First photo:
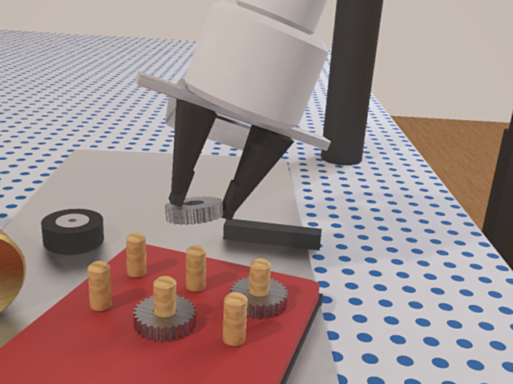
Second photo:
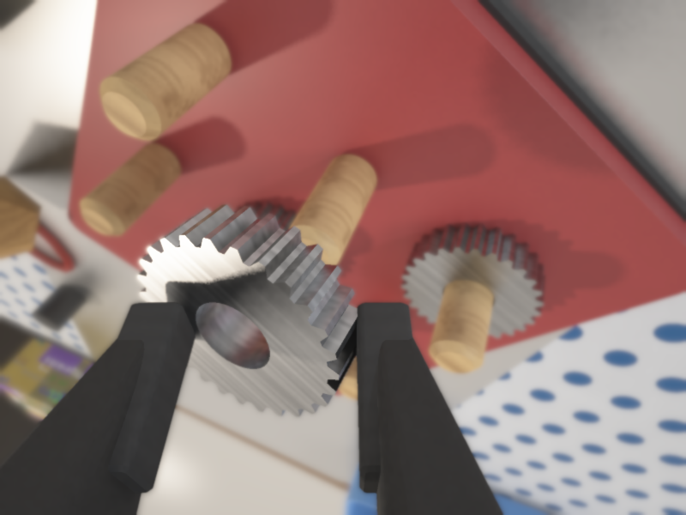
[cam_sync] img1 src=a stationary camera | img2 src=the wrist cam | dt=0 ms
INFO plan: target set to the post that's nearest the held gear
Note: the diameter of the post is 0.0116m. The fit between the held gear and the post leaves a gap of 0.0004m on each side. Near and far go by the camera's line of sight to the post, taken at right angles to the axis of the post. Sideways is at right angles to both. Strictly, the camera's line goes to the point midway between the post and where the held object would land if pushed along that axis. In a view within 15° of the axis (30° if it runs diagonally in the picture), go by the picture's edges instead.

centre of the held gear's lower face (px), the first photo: (194, 217)
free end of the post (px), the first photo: (196, 248)
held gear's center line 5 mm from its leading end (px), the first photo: (193, 208)
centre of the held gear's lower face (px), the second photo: (264, 300)
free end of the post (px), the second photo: (308, 254)
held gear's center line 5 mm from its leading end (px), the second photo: (246, 321)
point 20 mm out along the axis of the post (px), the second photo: (260, 339)
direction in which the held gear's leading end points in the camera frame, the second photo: [0.40, -0.55, 0.74]
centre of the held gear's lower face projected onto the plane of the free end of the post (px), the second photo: (307, 229)
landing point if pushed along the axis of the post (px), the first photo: (194, 243)
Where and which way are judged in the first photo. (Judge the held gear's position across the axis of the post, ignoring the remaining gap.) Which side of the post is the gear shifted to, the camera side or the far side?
The far side, 6.7 mm.
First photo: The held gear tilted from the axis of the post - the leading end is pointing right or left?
right
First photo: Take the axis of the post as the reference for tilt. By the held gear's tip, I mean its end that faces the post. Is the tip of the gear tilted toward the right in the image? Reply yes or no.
yes
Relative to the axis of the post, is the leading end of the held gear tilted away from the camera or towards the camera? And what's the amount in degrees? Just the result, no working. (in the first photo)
10° towards
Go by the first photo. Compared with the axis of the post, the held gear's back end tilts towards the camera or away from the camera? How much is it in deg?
10° away
